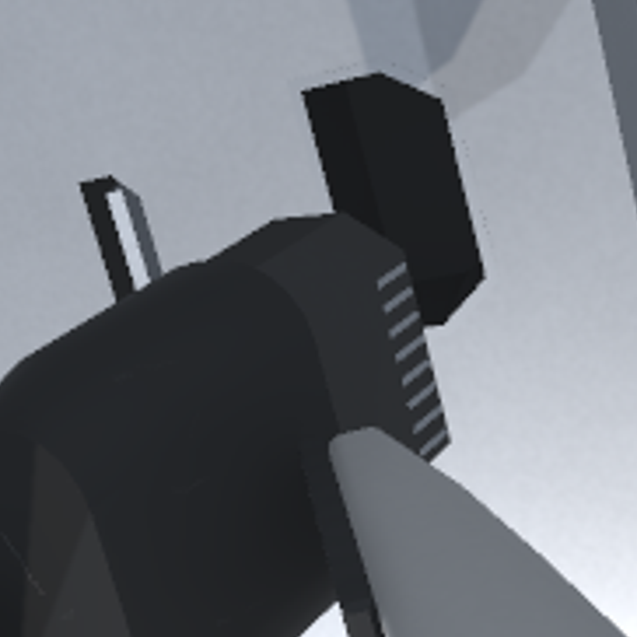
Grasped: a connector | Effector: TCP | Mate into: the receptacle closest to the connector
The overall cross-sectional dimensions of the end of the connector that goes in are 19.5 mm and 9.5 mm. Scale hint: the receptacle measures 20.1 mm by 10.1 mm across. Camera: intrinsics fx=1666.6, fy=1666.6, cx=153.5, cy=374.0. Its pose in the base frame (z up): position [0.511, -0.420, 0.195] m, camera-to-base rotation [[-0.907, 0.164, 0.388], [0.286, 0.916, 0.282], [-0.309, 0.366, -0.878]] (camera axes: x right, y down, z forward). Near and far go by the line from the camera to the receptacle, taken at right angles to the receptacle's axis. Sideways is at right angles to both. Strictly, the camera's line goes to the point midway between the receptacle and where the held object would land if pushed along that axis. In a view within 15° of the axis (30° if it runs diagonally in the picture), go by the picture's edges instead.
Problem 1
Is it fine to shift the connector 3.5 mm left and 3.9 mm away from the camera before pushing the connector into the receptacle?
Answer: No. That move goes the wrong way. Swing the connector's back end 14.3 deg right and 13.9 deg towards the camera, pivoting on its tip. Move the connector 3.5 mm left and 3.9 mm towards the camera. Then slide it straight in.
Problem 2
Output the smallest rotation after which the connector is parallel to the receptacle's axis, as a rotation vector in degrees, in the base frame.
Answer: [0, -20, 0]
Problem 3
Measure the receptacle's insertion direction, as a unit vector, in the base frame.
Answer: [0.00, 0.00, -1.00]
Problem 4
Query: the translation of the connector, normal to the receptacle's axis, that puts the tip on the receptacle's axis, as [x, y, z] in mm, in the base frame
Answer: [-0.2, -5.2, 0.0]
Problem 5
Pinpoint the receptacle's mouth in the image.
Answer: (398, 203)
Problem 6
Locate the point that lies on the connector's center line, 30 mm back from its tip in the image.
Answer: (90, 560)
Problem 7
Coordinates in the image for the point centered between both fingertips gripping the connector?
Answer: (157, 553)
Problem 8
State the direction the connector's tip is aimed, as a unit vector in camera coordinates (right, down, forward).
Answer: [0.60, -0.40, 0.69]
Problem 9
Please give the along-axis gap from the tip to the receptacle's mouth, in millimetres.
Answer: 17.3 mm
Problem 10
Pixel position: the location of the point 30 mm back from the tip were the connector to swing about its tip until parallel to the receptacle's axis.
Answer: (255, 553)
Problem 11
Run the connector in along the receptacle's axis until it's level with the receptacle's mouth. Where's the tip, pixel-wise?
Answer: (413, 268)
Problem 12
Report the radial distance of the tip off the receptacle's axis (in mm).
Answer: 5.2 mm
